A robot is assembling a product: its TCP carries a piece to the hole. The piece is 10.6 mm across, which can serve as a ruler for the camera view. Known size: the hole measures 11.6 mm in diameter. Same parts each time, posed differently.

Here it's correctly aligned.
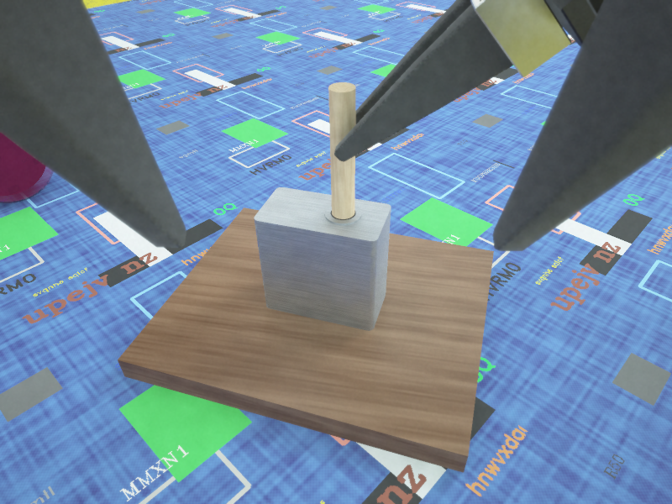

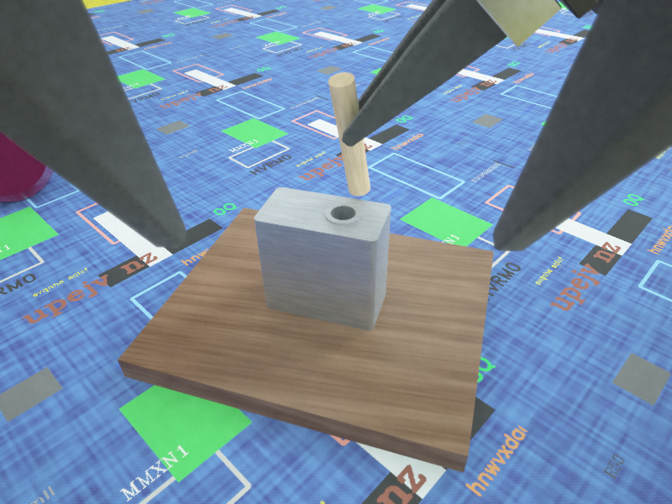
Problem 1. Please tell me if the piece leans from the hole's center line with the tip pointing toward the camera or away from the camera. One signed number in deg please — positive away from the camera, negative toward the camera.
+11
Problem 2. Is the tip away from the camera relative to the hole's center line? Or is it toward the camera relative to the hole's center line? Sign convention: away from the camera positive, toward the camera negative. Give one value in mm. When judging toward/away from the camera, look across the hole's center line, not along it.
+17
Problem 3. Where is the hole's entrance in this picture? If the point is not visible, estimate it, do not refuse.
(343, 212)
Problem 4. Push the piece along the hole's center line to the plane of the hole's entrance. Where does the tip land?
(359, 193)
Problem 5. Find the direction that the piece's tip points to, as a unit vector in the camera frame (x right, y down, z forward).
[0.16, 0.65, 0.75]

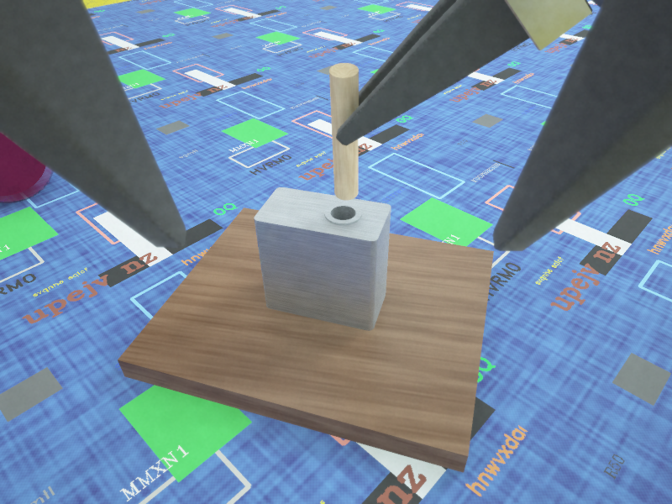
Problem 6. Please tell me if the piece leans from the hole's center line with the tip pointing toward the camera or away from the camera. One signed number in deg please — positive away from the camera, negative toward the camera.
+10
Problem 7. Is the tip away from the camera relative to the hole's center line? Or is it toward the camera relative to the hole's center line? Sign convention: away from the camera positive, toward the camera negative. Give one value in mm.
0
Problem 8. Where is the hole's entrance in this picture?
(343, 212)
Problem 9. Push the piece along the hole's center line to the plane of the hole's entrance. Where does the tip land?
(346, 212)
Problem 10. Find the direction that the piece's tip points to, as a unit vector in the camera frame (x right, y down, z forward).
[0.03, 0.66, 0.75]

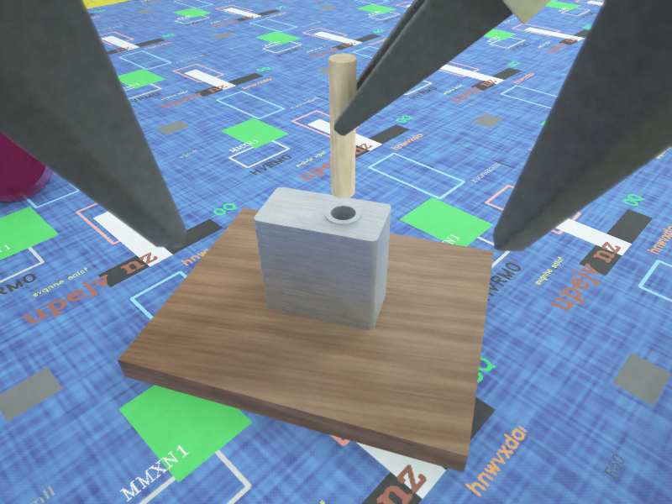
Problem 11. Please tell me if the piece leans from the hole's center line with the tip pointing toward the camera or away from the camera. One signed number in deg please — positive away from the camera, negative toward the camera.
0
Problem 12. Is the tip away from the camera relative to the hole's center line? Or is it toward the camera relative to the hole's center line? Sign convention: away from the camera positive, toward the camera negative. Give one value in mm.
0
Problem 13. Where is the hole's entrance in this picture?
(343, 212)
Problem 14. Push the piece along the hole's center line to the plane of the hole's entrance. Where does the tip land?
(343, 212)
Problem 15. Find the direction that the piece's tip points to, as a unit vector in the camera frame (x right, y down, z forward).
[0.01, 0.78, 0.63]

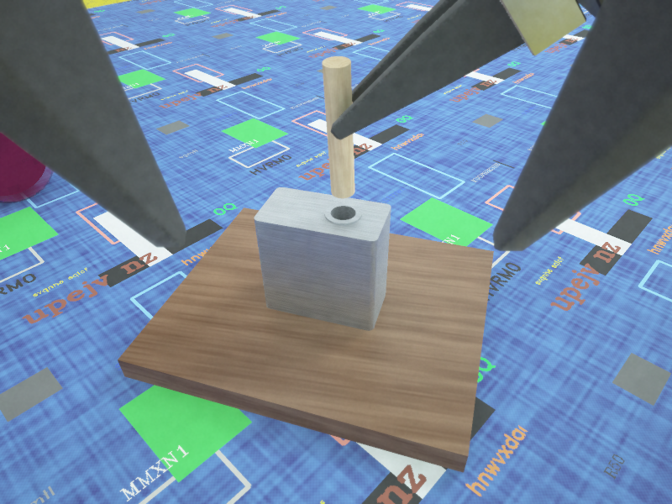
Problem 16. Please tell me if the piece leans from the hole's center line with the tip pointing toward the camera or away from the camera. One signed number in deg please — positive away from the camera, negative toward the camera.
+5
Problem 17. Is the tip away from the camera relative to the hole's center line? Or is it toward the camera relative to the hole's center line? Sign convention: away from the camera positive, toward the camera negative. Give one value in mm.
0
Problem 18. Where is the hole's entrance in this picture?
(343, 212)
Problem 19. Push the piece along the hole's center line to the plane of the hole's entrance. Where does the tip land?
(343, 212)
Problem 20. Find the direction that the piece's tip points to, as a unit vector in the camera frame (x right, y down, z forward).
[0.05, 0.73, 0.69]

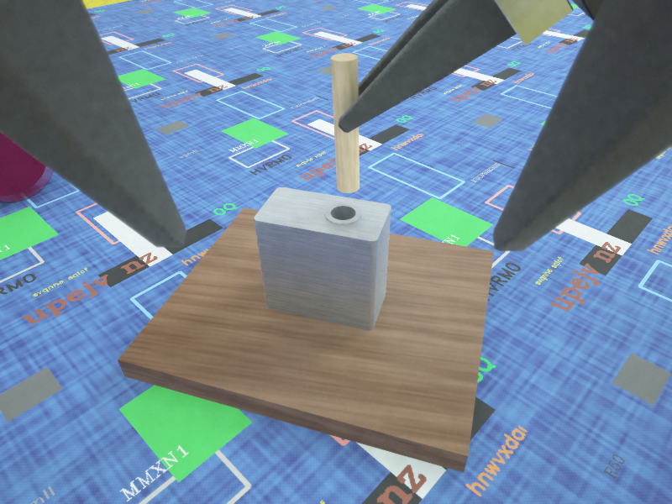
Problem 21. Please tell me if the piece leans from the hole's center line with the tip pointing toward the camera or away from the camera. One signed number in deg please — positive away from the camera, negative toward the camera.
-2
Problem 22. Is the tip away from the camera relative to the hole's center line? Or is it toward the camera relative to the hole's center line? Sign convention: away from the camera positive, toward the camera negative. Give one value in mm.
+9
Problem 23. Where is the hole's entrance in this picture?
(343, 212)
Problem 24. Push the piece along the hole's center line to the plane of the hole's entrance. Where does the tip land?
(348, 202)
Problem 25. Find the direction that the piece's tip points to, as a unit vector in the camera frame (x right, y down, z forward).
[0.04, 0.80, 0.60]

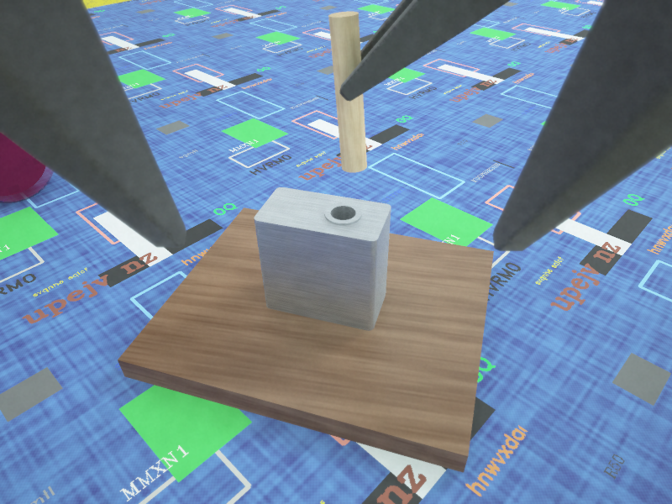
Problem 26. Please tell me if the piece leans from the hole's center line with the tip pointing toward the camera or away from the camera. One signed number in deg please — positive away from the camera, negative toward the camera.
-4
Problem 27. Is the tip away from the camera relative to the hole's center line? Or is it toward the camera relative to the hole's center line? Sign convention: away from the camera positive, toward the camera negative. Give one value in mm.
-6
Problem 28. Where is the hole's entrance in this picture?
(343, 212)
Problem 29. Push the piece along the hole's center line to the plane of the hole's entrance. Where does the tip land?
(353, 220)
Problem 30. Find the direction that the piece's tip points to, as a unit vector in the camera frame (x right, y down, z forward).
[0.08, 0.83, 0.56]

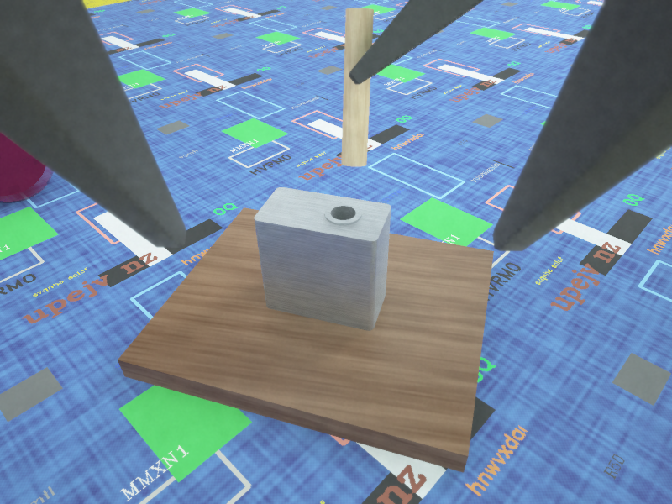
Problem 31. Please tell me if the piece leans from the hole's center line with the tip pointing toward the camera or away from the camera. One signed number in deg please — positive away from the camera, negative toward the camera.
-19
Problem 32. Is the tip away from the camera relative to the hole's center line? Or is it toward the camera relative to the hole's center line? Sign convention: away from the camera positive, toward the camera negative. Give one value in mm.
-6
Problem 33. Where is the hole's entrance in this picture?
(343, 212)
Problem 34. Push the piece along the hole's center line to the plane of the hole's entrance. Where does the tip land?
(353, 219)
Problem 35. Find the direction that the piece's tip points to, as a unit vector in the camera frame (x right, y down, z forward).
[-0.03, 0.94, 0.33]
